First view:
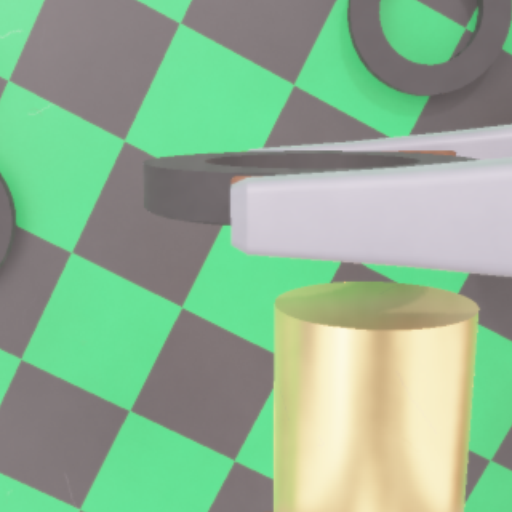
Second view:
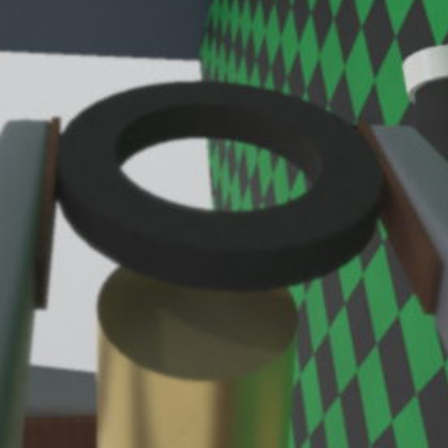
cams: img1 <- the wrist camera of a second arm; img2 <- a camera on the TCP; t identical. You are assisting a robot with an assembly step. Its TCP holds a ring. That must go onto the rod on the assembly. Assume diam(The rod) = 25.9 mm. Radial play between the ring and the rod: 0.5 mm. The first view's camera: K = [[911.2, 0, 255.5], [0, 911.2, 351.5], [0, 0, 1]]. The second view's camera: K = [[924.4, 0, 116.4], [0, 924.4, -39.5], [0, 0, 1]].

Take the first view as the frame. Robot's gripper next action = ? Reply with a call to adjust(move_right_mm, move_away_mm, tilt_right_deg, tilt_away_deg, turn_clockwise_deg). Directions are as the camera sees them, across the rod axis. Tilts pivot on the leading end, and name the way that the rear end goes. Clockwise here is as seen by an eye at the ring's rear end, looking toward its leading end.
adjust(8.5, -2.1, 0, -1, 0)

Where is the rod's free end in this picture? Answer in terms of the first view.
[375, 303]

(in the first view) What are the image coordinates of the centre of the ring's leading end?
[311, 205]

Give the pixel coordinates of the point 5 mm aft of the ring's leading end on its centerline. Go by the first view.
[311, 165]

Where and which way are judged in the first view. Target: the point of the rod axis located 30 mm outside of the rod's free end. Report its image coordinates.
[385, 57]

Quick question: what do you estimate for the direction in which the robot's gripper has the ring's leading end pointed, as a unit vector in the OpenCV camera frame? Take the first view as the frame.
[0.00, 0.96, 0.27]

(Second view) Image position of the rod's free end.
[196, 306]

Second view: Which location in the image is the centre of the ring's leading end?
[214, 189]

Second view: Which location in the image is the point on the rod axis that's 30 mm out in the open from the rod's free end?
[203, 97]

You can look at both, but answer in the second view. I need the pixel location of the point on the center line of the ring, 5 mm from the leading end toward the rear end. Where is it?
[217, 156]

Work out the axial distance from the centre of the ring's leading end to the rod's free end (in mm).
12.1 mm

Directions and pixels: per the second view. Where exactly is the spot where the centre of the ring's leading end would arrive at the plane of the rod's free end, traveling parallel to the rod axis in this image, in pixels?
[211, 265]

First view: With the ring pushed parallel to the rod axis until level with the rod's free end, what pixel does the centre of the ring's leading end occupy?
[309, 298]

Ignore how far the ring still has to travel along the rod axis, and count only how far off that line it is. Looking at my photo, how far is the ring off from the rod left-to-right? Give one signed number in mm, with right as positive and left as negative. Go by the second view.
+1.9 mm

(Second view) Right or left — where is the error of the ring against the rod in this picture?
Right
